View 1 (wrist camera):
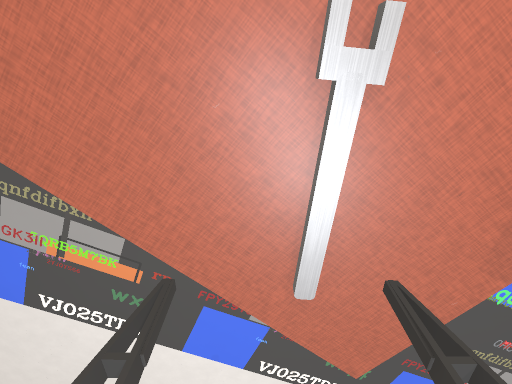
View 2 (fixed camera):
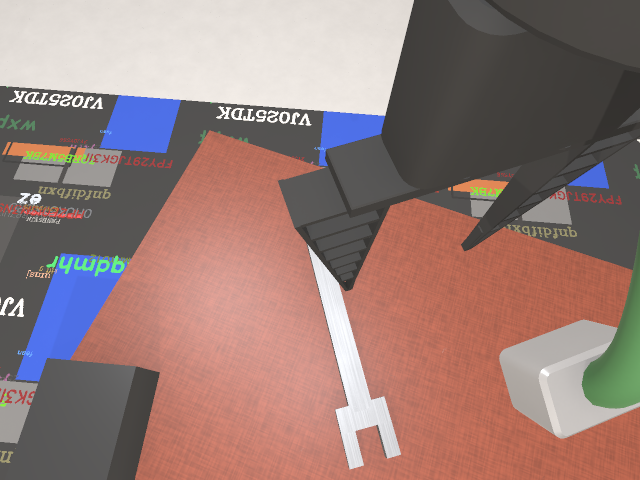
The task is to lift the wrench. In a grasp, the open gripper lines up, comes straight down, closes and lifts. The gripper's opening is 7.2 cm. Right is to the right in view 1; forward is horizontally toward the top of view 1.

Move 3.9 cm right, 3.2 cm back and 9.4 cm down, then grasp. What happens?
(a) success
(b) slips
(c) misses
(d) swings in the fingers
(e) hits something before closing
a
